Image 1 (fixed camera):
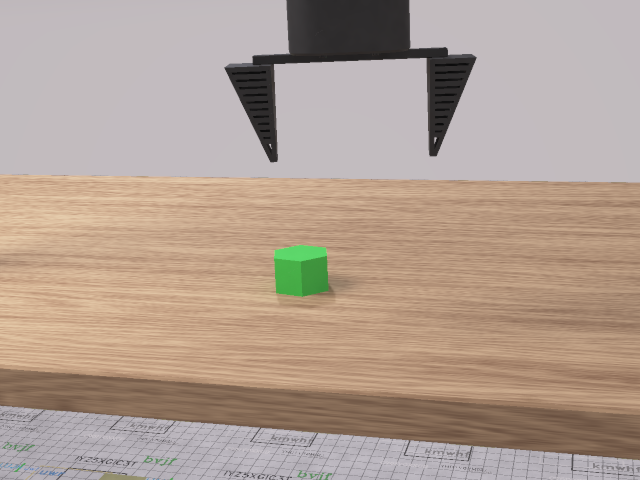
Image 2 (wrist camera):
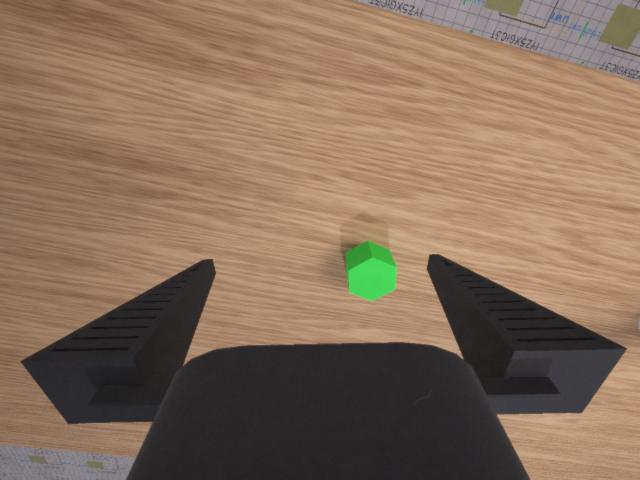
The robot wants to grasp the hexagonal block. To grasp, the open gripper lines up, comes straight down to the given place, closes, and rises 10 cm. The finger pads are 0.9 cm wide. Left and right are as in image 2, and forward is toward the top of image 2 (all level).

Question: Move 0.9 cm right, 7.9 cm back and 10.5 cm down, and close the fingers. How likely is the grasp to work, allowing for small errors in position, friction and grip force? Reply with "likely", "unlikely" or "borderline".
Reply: unlikely

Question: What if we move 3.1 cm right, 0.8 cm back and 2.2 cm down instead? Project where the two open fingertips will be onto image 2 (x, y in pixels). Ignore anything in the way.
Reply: (283, 255) and (468, 251)

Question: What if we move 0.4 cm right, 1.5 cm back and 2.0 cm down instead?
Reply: (236, 268) and (419, 264)

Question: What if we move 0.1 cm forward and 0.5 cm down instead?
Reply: (217, 258) and (424, 253)

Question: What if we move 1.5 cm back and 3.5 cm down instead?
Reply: (235, 254) and (405, 250)

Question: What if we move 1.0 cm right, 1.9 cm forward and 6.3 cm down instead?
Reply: (254, 185) and (417, 182)

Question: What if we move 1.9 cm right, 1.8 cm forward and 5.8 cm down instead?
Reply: (267, 189) and (433, 185)

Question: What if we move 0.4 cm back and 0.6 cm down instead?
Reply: (219, 266) and (422, 262)
